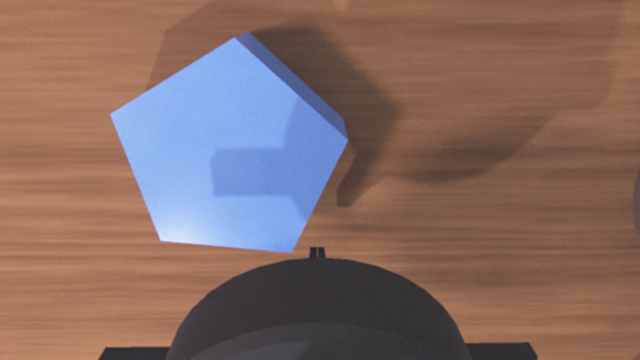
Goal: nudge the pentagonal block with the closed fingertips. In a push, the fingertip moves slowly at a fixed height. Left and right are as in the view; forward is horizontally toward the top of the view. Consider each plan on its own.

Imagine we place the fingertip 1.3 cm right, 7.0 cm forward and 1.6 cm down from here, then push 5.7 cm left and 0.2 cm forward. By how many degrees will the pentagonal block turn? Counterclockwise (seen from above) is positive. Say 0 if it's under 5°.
32

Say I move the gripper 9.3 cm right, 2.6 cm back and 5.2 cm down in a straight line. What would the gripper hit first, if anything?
The table

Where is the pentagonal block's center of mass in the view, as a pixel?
(236, 149)

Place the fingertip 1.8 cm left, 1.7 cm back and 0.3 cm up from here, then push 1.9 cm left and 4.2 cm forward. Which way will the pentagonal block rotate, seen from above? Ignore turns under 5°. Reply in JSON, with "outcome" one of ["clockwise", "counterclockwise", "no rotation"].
{"outcome": "clockwise"}

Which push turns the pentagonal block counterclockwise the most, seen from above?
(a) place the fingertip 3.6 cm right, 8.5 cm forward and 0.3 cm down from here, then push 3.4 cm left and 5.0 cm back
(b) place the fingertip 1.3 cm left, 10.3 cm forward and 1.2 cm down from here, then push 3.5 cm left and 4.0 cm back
(b)

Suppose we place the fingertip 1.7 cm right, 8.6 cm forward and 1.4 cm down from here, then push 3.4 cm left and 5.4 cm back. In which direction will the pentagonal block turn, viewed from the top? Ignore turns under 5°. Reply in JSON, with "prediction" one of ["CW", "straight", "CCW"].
{"prediction": "CW"}

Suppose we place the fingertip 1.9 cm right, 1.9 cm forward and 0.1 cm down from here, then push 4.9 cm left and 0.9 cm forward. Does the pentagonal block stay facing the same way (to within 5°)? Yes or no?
No

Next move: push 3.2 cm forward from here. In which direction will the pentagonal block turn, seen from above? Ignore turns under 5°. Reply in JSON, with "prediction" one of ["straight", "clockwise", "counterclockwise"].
{"prediction": "counterclockwise"}

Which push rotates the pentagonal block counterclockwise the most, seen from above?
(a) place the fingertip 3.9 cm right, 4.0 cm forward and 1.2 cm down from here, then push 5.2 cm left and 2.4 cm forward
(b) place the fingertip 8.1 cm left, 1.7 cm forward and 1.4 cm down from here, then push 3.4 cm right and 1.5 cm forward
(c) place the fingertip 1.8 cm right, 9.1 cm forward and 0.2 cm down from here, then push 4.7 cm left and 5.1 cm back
(a)

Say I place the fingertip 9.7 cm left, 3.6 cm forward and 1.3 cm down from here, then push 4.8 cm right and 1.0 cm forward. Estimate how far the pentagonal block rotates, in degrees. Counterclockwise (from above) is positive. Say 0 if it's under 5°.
-12

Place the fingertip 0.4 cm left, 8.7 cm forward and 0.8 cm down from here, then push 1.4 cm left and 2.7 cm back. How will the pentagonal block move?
It slides along with almost no turn.

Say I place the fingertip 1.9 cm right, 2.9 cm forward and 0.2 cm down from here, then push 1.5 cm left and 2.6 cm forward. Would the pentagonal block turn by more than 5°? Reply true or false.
true

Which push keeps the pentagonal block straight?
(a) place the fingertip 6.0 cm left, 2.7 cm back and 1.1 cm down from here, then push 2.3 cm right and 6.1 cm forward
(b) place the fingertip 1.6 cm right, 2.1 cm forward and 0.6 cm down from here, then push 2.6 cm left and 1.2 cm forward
(b)
